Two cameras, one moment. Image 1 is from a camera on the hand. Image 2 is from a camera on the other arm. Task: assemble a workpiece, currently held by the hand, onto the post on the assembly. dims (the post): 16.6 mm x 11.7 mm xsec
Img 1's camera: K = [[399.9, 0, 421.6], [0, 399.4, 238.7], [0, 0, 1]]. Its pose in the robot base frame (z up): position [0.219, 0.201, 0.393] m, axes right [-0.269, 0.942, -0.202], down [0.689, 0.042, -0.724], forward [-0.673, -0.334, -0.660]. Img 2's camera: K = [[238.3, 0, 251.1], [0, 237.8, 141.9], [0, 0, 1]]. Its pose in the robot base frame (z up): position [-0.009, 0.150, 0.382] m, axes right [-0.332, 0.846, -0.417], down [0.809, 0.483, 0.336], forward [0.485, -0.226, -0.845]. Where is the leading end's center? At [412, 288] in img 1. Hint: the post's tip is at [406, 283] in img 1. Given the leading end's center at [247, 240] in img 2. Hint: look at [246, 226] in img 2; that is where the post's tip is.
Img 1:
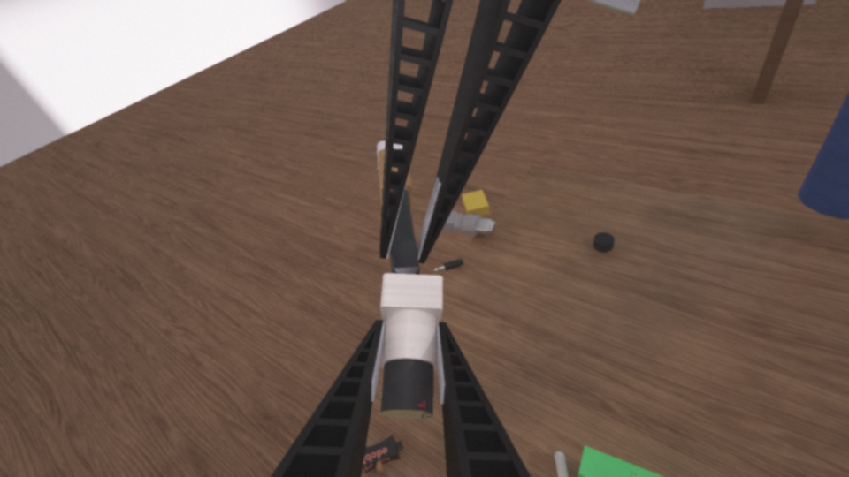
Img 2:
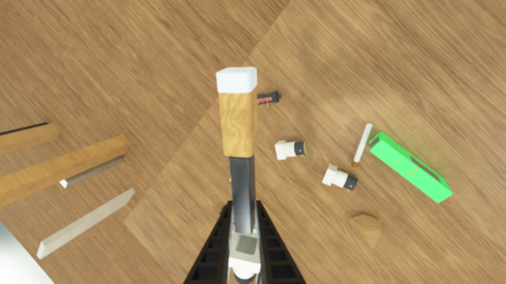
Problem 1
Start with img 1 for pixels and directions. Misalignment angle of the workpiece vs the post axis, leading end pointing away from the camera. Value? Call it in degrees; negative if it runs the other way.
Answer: -15
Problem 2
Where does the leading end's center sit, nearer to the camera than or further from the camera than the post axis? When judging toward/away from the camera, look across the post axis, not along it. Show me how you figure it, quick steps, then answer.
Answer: Img 1: leading end at [412, 288], post at [406, 283]
Img 2: leading end at [247, 240], post at [246, 226]
Let g be the gap along the axis, d the offset away from img 1's camera, and s the offset to the right in img 1
s ≈ 2.2 mm
In img 1 it looks 2.4 mm out along the axis: 0.77 g + 0.64 d - 0.01 s = 2.4
In img 2 it looks 8.8 mm out along the axis: 0.73 g - 0.64 d + 0.23 s = 8.8
Solving: g = 7.1 mm, d = -4.8 mm
=> nearer
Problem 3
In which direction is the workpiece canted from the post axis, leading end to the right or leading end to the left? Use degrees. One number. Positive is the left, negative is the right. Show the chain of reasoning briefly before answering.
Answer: Leading end at [412, 288]
30 mm back along its center line: [409, 362]
If it were straight, that would be at [420, 353]
The difference has a component of 12.9 px to the left
At about 2.73 px/mm, that's 12.9 / 2.73 = 4.7 mm
Its back end leans asin(4.7 / 30) = 9° that way, so its leading end points to the right
=> -9
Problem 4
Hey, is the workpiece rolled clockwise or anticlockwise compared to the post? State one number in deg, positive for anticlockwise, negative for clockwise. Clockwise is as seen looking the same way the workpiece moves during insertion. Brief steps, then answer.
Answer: Across its leading end, its midline runs from [384, 287] to [440, 290]
Matched to the post, that would run from [384, 287] to [440, 290]
So it's rolled about 0°
=> 0
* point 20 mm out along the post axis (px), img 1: [411, 322]
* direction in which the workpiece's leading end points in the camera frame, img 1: [0.03, -0.86, 0.52]
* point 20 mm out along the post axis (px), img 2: [247, 247]
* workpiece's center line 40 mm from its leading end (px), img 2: [245, 265]
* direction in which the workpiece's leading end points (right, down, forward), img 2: [0.05, -0.76, -0.65]
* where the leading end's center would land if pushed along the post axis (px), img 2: [247, 232]
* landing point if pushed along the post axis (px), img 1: [410, 275]
